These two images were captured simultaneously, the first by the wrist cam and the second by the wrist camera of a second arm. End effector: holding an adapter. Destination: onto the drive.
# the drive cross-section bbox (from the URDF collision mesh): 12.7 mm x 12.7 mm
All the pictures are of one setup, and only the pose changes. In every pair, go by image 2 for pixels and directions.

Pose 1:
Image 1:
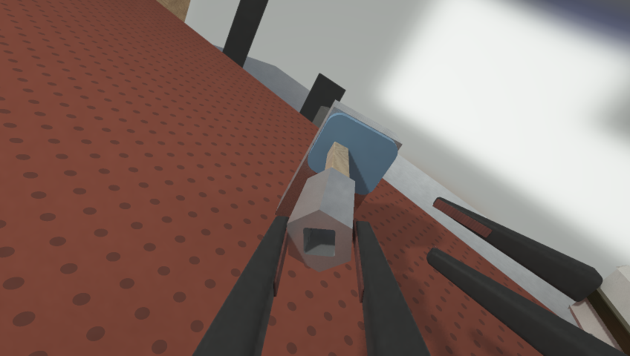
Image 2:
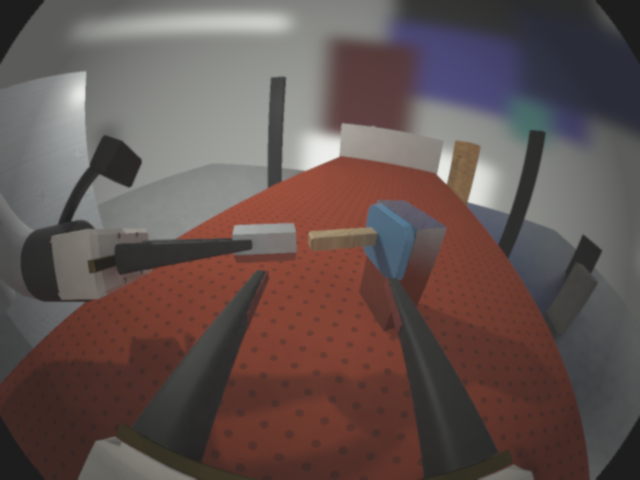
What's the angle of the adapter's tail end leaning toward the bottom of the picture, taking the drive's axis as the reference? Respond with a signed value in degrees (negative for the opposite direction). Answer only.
-2.1
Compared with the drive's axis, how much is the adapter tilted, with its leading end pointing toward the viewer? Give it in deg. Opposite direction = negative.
3.3
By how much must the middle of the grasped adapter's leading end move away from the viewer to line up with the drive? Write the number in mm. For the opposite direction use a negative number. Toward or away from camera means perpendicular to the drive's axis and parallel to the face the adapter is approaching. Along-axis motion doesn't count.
-2.4
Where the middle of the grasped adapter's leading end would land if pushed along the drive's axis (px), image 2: (308, 240)
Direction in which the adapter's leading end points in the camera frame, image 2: [0.97, -0.04, 0.22]

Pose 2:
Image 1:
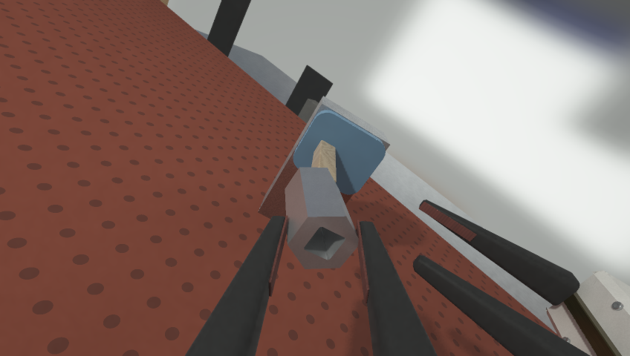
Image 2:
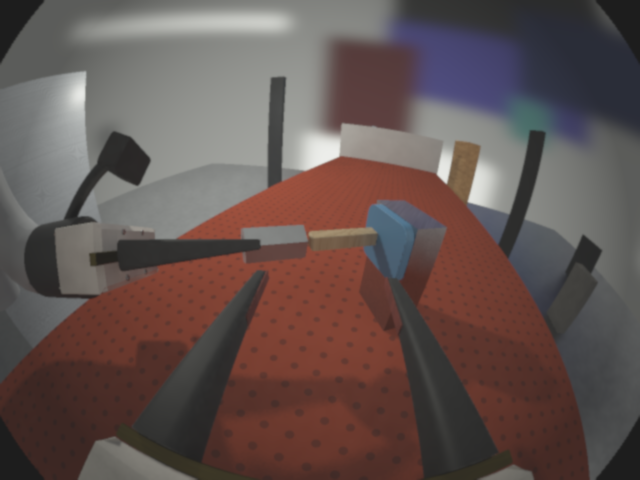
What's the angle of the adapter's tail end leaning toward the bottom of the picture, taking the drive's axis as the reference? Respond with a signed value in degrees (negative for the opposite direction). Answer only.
0.0
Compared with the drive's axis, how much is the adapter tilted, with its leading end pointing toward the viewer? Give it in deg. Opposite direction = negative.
-9.8
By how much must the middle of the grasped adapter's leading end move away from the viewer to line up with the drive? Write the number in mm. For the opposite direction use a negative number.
-5.4
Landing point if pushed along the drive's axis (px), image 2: (308, 240)
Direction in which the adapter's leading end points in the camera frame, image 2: [0.90, -0.07, 0.44]
